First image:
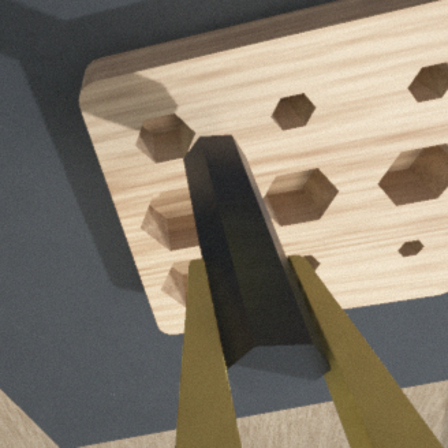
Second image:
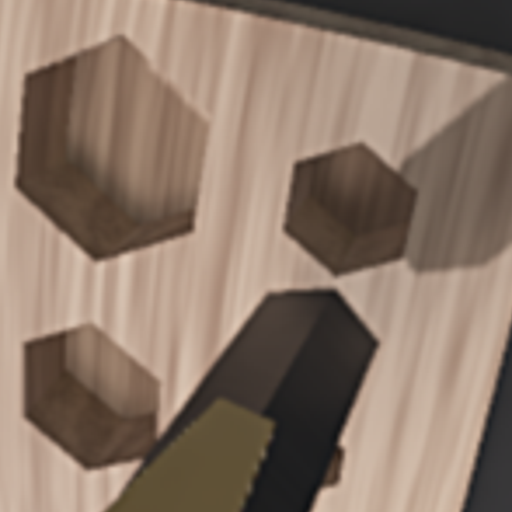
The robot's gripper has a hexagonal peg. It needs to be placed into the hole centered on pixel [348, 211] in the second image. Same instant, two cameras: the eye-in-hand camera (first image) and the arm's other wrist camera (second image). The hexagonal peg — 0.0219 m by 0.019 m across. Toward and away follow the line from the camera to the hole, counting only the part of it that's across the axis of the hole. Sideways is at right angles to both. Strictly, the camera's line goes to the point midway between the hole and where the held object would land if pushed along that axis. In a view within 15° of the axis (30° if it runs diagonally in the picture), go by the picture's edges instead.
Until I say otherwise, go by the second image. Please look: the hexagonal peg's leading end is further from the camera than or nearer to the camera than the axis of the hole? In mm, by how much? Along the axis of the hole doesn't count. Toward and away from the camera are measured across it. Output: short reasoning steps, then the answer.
The second image: leading end at (312, 346), hole at (348, 211)
The first image: leading end at (214, 157), hole at (165, 139)
Let g be the gap along the axis, d the offset away from the second image's camera, and s the offset to the right in the second image
s ≈ 4.8 mm
In the second image it looks 20.8 mm out along the axis: 0.35 g + 0.94 d - 0.04 s = 20.8
In the first image it looks 8.6 mm out along the axis: 0.55 g + 0.15 d - 0.82 s = 8.6
Solving: g = 18.6 mm, d = 15.4 mm
Answer: 15.4 mm further

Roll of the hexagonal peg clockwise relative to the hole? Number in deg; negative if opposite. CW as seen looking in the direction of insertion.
11

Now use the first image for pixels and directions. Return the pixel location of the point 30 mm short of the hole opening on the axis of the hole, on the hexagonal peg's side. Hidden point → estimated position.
(172, 188)

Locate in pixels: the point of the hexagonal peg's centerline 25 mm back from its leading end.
(229, 208)

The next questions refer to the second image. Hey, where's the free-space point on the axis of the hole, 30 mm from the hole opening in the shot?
(310, 277)

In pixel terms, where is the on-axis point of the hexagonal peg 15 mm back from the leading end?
(286, 391)

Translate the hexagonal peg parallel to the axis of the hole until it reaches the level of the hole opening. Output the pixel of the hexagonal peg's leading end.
(334, 299)

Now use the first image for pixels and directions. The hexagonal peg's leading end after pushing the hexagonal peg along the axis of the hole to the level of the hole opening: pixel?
(205, 129)
